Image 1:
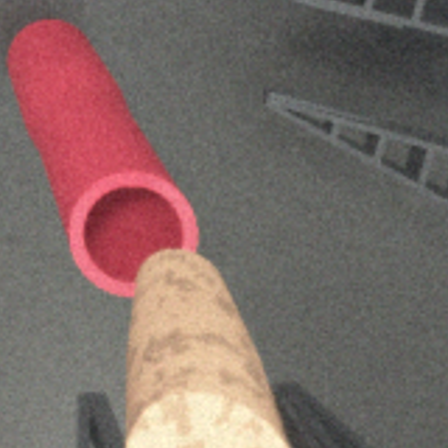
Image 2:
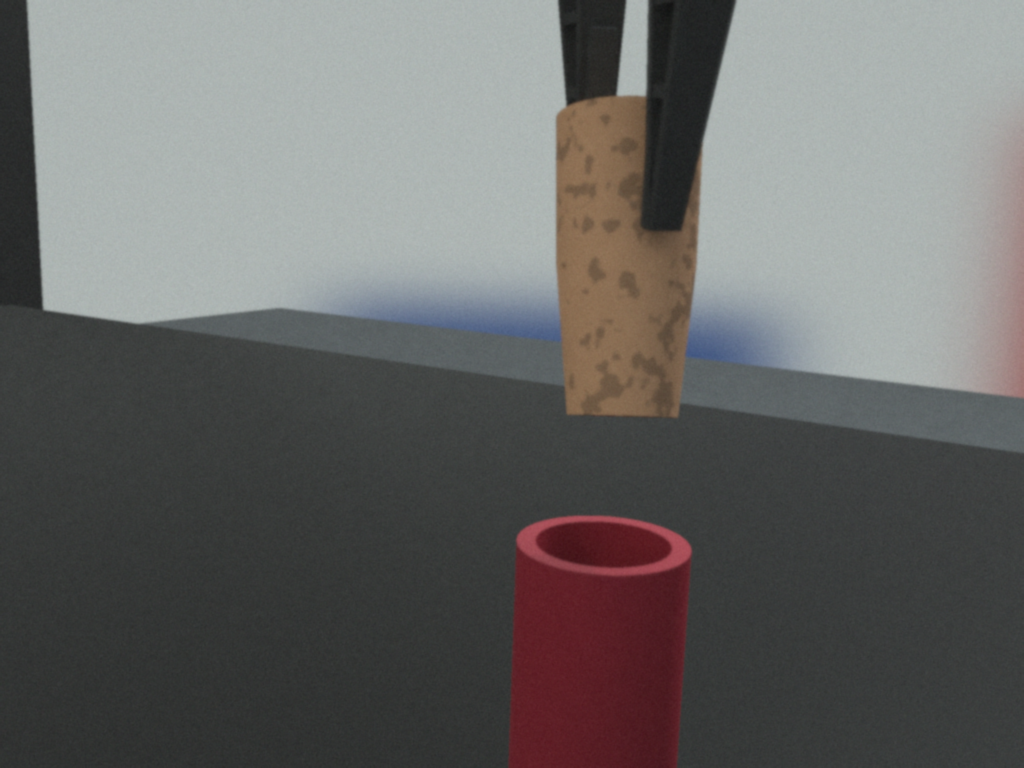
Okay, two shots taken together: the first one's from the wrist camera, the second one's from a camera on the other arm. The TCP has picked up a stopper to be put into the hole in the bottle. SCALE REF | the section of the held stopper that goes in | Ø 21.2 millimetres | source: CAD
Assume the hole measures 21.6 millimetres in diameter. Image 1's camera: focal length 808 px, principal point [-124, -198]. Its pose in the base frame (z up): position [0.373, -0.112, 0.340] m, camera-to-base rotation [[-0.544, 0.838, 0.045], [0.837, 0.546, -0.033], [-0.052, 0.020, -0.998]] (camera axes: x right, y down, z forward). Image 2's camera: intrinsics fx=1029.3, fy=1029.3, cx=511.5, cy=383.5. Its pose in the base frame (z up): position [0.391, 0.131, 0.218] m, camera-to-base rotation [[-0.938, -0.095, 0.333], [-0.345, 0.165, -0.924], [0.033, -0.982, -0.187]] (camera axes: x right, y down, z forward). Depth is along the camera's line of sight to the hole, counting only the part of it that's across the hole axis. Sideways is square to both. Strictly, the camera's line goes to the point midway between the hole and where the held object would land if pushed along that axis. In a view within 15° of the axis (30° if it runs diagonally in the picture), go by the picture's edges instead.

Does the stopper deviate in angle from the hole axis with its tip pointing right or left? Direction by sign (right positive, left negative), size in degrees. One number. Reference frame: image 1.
+10

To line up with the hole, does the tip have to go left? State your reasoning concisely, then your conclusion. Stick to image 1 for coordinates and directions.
Tip at [181, 293], hole at [133, 234]
Gap along the axis ≈ 21.4 mm
Pushed straight in, it lands at [149, 231]
Its miss has a component of 15.9 px right
Scale that way ≈ 4.61 px/mm
Offset = 15.9 / 4.61 = 3.4 mm
Final answer: Yes

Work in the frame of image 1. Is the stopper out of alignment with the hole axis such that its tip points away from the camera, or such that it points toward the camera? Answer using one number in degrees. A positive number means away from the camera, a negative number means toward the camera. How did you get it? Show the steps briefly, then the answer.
Tip at [181, 293]
30 mm back along its center line: [198, 400]
If it were straight, that would be at [244, 415]
The difference has a component of 27.6 px toward the camera
At about 6.5 px/mm, that's 27.6 / 6.5 = 4.2 mm
Its tail end leans asin(4.2 / 30) = 8° that way, so its tip points away from the camera
Final answer: +8
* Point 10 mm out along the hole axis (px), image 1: [145, 261]
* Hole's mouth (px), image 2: [603, 543]
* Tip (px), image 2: [621, 416]
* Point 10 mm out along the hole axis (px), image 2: [606, 482]
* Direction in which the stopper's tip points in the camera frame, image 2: [-0.03, 1.00, -0.04]
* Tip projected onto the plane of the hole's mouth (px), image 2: [614, 550]
